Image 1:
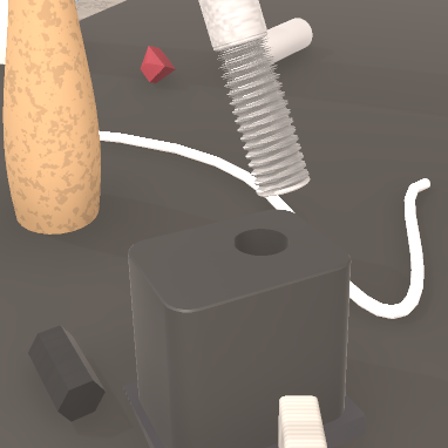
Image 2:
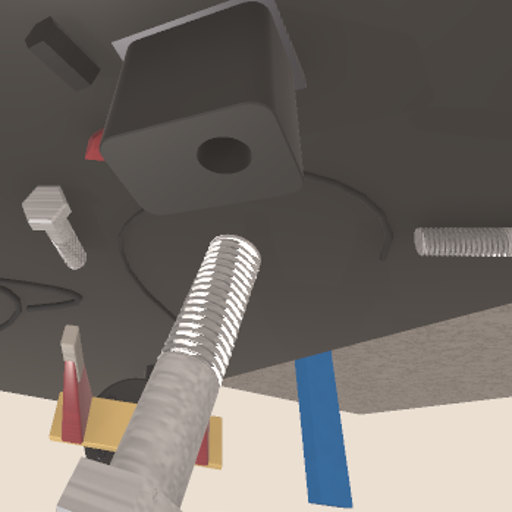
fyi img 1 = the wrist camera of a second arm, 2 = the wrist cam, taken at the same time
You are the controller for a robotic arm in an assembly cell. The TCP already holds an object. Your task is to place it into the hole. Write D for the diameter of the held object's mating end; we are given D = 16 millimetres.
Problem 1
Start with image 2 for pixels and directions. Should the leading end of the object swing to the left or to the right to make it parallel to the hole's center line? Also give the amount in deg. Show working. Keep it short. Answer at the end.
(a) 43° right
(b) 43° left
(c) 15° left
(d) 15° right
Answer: Leading end at (235, 253)
50 mm back along its center line: (176, 404)
If it were straight, that would be at (231, 442)
The difference has a component of 56.2 px to the left
At about 4.46 px/mm, that's 56.2 / 4.46 = 12.6 mm
Its rear end leans asin(12.6 / 50) = 15° that way, so its leading end points to the right
=> c

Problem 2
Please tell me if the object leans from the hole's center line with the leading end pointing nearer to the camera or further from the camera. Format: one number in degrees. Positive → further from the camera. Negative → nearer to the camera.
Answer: 13

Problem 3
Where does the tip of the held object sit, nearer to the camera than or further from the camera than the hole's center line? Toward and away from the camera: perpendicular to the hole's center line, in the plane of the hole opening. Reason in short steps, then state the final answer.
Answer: Image 2: leading end at (235, 253), hole at (224, 156)
Image 1: leading end at (283, 187), hole at (261, 241)
Let g be the gap along the axis, d the offset away from image 2's camera, and s the offset to the right in image 2
s ≈ 4.5 mm
In image 2 it looks 29.1 mm out along the axis: 0.74 g + 0.67 d - 0.01 s = 29.1
In image 1 it looks 15.0 mm out along the axis: 0.88 g - 0.47 d + 0.06 s = 15.0
Solving: g = 25.1 mm, d = 15.7 mm
=> further
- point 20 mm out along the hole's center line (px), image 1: (260, 182)
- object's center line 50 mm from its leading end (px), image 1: (232, 13)
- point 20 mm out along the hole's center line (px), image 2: (221, 207)
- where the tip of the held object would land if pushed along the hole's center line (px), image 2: (237, 187)
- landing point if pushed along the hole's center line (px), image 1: (283, 266)

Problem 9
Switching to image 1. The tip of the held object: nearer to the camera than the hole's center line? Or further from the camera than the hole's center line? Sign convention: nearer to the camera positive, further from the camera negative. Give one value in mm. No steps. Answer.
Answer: 14.8
